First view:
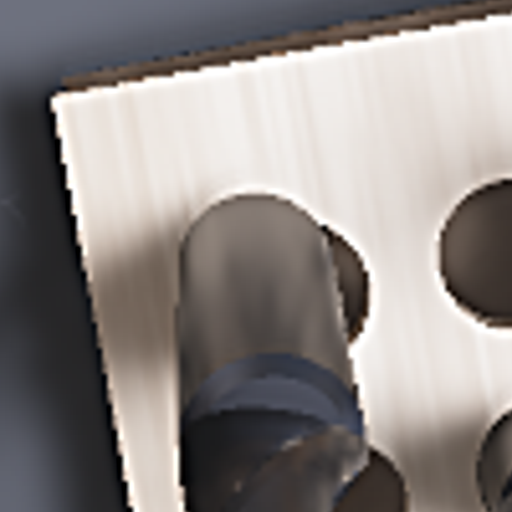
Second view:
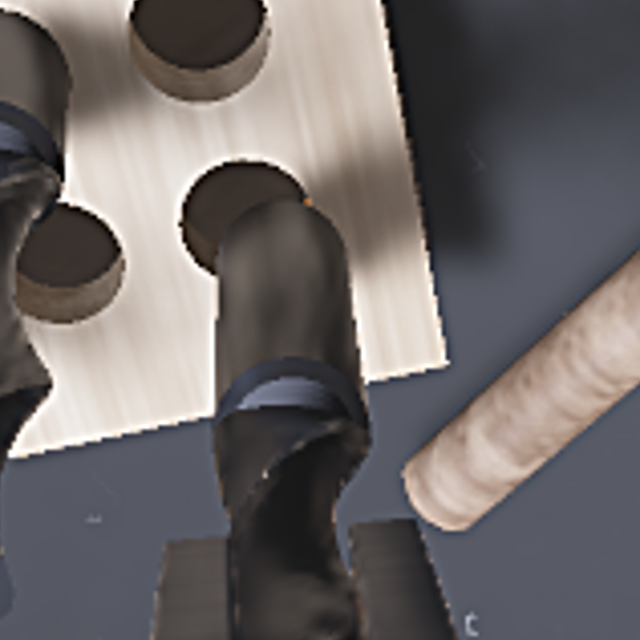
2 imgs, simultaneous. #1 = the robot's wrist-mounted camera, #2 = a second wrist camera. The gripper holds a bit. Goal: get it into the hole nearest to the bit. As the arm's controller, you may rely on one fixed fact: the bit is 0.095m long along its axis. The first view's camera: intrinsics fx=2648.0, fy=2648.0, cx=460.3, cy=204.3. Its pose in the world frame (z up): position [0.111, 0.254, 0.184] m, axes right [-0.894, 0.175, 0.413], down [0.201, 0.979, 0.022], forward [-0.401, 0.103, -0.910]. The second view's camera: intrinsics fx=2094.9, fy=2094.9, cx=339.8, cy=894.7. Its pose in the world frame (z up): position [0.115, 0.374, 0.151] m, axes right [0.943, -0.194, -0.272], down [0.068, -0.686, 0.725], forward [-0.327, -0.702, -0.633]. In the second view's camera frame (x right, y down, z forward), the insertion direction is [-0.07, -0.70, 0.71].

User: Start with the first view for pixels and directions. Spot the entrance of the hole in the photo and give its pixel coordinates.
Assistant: [294, 296]

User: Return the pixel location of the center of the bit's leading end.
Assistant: [254, 262]

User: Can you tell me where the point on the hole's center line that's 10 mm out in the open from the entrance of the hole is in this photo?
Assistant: [296, 312]

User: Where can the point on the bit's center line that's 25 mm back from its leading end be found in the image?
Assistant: [264, 361]

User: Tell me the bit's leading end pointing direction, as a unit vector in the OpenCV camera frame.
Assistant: [-0.10, -0.26, 0.96]

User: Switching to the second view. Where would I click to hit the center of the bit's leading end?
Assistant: [282, 261]

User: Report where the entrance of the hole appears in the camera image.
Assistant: [246, 222]

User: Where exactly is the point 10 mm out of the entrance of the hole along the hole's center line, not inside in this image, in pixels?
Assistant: [250, 275]

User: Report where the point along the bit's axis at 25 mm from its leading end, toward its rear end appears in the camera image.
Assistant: [287, 356]

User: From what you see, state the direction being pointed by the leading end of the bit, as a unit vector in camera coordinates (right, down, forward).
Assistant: [-0.04, -0.57, 0.82]

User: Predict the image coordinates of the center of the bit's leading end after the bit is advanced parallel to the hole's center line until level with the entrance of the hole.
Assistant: [281, 251]

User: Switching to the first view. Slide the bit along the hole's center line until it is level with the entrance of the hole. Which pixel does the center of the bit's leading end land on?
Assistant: [254, 259]

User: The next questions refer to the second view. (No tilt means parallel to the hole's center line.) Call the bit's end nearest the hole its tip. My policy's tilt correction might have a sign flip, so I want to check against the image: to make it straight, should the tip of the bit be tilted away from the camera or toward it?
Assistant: The tip should be tilted toward the camera.

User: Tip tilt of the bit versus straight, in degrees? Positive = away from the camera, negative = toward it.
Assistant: +10°

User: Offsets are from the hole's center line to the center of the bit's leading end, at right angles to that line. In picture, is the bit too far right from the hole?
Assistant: Yes

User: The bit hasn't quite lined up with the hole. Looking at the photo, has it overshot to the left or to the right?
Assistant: It has overshot to the right.

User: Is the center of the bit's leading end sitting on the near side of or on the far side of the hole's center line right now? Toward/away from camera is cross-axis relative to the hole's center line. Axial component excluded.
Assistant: far side

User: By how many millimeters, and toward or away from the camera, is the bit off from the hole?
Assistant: 3 mm away from the camera.
